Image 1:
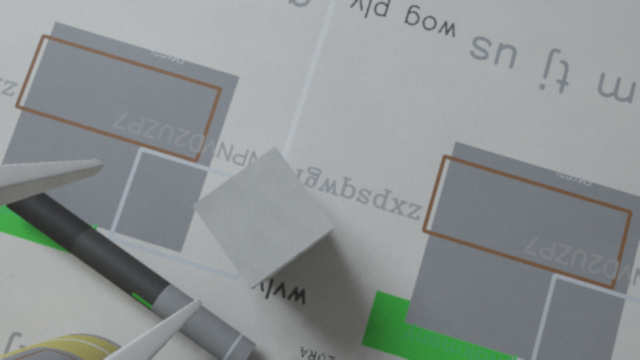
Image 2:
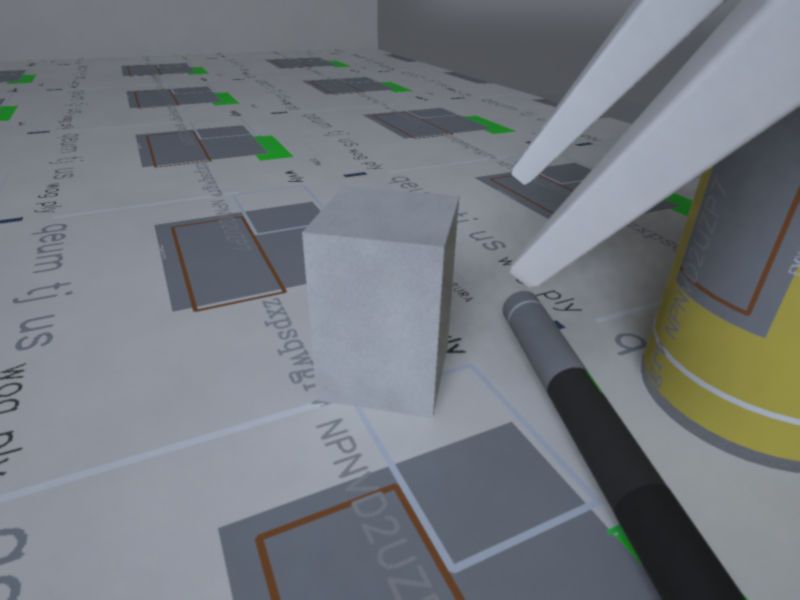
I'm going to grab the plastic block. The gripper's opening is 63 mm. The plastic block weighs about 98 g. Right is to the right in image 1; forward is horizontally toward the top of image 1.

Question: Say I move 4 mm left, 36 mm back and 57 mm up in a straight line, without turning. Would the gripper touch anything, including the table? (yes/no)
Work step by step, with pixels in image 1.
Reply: Path of the gripper's tip: [147, 234] to [67, 357]
Height above the table: 74 mm to 132 mm
Nothing is in the way.
Answer: no
